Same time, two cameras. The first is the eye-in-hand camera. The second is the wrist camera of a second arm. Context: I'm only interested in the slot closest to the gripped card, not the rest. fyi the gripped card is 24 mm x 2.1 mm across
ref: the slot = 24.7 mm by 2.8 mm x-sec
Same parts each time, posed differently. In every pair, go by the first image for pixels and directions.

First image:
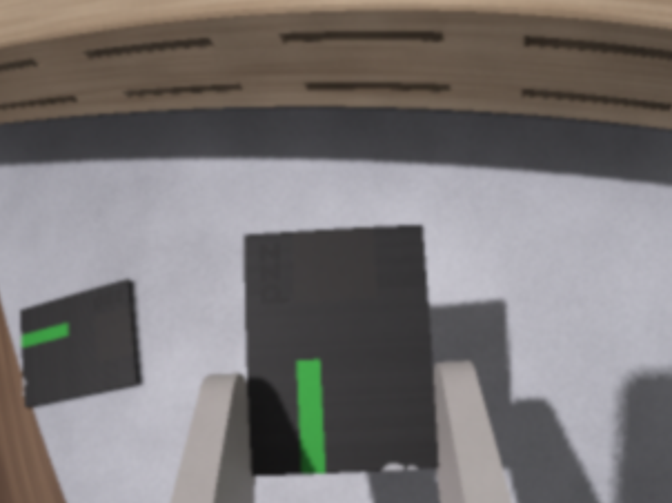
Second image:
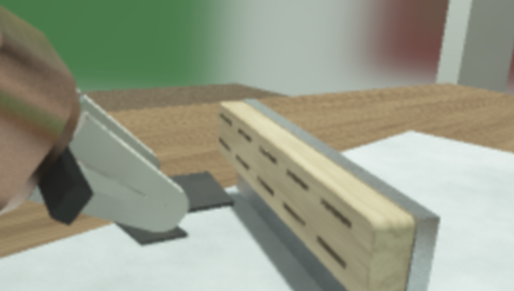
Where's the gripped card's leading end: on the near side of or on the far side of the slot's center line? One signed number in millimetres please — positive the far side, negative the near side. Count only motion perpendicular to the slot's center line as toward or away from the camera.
2.3
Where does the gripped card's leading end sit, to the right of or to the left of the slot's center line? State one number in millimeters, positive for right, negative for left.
0.6
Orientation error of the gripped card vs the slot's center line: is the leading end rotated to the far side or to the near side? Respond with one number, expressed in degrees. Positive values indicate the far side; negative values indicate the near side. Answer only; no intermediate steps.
-1
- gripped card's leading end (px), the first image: (333, 230)

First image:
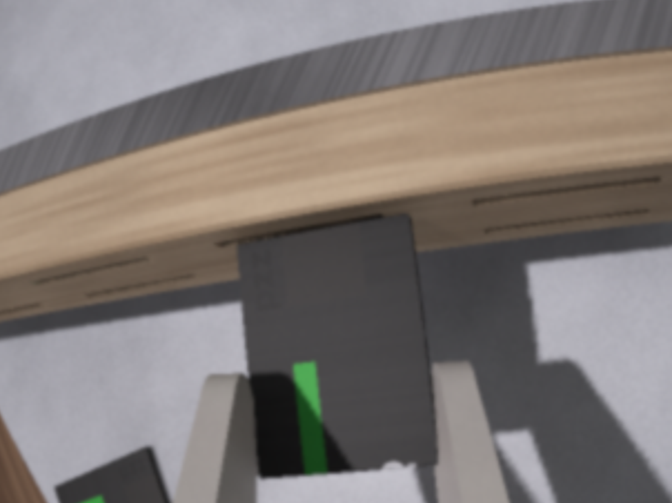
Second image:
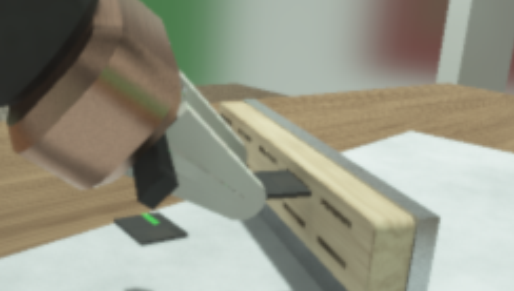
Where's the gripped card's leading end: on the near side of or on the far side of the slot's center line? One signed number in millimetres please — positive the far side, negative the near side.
-1.4
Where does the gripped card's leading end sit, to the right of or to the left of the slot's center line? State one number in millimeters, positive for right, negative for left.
3.4
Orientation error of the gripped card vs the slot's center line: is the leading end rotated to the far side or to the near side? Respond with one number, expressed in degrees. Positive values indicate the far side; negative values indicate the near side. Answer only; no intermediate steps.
-1
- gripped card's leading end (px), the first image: (321, 230)
